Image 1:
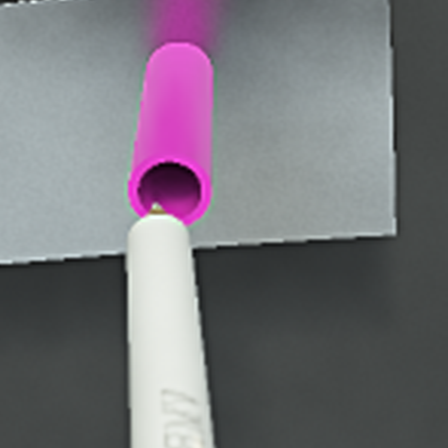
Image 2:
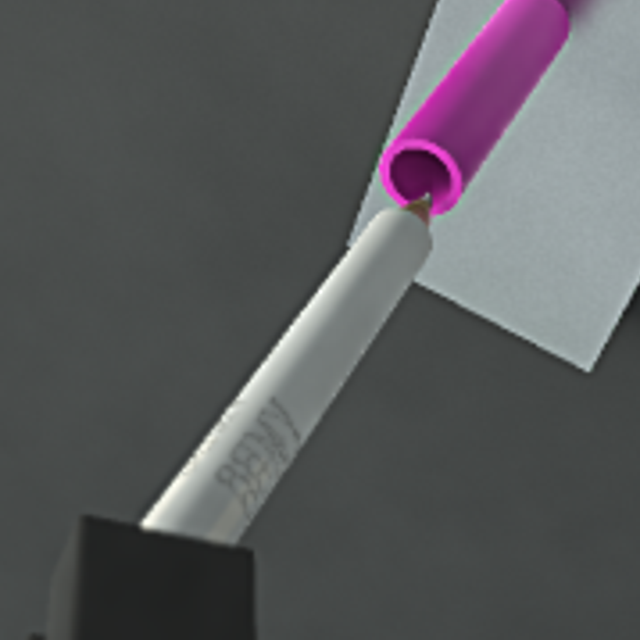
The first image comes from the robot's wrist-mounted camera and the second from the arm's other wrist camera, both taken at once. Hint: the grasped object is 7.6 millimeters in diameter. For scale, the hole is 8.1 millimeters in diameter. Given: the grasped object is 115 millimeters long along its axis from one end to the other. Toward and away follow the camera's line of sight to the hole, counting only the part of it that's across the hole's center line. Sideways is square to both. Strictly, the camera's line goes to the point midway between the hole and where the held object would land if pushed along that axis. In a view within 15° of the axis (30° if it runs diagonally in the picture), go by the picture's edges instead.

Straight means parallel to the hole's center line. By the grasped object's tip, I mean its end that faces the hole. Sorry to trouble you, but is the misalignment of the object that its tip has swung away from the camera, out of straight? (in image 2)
Yes
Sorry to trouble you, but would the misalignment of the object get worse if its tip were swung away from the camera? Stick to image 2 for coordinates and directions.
Yes
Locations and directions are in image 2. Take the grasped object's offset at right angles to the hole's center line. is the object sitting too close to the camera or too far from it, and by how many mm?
too far from the camera, 1.5 mm
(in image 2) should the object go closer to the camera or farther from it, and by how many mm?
closer to the camera, 1.5 mm
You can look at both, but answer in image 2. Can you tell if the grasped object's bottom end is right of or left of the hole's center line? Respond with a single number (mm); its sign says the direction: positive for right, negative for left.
2.3
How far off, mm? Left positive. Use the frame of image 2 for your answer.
-2.3 mm
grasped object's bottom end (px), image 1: [156, 207]
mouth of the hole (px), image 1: [169, 191]
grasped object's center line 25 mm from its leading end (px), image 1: [162, 302]
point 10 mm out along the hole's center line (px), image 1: [167, 224]
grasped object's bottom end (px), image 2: [429, 197]
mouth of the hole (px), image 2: [420, 177]
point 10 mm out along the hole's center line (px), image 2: [389, 220]
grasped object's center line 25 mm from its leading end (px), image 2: [354, 302]
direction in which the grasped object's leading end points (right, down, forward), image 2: [0.39, -0.52, 0.76]
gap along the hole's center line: 0.2 mm
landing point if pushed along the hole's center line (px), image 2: [430, 196]
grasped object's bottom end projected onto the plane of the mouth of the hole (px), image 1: [156, 206]
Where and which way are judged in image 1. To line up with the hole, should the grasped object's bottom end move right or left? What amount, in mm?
1.5 mm right
